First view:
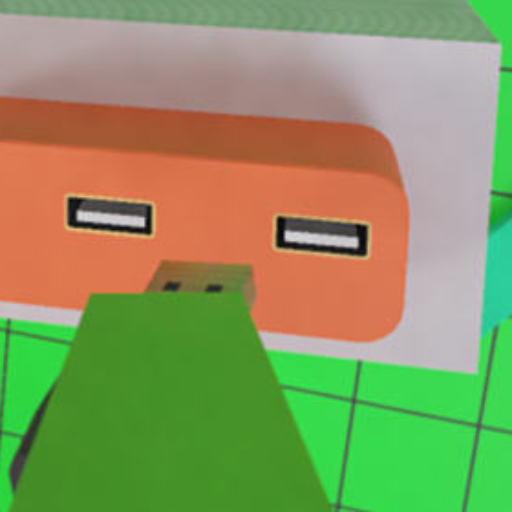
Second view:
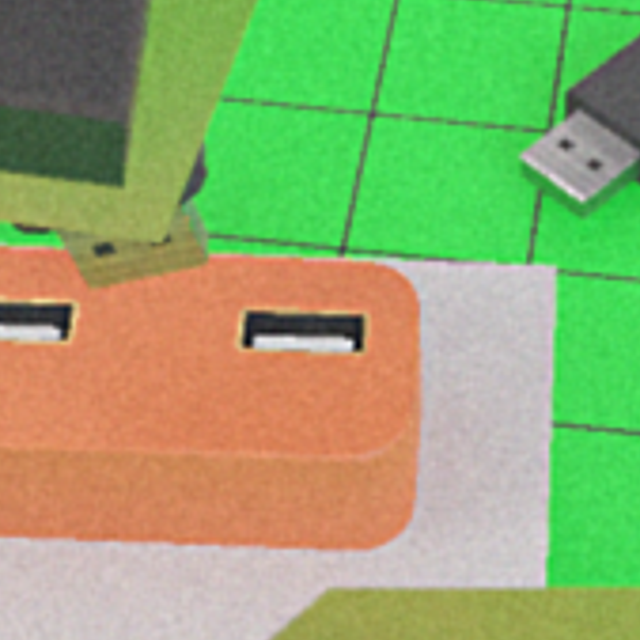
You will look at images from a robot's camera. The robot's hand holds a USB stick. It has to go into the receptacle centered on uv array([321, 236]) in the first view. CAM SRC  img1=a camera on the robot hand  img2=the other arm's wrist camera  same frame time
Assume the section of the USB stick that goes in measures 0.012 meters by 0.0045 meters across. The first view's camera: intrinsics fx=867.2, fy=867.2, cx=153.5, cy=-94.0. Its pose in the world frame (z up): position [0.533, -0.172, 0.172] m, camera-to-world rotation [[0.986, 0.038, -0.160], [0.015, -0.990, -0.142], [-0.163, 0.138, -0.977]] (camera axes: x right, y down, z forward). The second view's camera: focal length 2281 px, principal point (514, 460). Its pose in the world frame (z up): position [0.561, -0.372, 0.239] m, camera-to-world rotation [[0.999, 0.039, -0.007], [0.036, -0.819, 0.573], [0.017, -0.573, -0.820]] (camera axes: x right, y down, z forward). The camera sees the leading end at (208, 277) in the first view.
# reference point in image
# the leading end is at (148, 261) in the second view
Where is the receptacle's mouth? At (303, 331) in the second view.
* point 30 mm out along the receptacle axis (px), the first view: (329, 387)
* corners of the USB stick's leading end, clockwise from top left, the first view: (161, 258), (252, 263), (258, 296), (166, 291)
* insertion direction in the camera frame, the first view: [0.16, -0.14, 0.98]
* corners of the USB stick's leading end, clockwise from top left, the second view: (86, 256), (208, 230), (210, 266), (88, 292)
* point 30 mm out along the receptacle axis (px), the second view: (283, 122)
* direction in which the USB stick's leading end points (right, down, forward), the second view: [0.16, 0.52, 0.84]
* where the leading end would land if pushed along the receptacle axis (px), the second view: (161, 333)
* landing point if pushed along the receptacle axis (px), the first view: (217, 232)
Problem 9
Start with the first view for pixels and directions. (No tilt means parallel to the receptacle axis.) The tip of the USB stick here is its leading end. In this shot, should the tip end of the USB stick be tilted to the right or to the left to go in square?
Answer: It should be tilted to the left.
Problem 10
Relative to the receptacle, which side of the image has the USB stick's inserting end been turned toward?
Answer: Right
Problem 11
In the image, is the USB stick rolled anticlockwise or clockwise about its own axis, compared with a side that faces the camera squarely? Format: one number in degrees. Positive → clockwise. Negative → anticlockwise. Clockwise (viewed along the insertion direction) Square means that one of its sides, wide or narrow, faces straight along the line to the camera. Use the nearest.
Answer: -31
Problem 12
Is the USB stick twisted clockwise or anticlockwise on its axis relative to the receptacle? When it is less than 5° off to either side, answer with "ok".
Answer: anticlockwise
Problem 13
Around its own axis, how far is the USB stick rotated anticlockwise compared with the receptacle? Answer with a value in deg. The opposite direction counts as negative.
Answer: 10
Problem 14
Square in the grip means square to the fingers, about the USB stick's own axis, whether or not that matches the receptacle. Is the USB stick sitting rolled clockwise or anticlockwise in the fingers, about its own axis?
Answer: anticlockwise
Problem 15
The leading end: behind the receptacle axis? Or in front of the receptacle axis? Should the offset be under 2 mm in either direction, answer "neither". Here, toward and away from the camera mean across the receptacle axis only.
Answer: neither
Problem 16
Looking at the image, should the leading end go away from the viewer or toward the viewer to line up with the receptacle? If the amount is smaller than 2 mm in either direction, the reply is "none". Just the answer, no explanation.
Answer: none
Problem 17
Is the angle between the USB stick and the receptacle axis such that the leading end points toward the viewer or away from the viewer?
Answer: toward
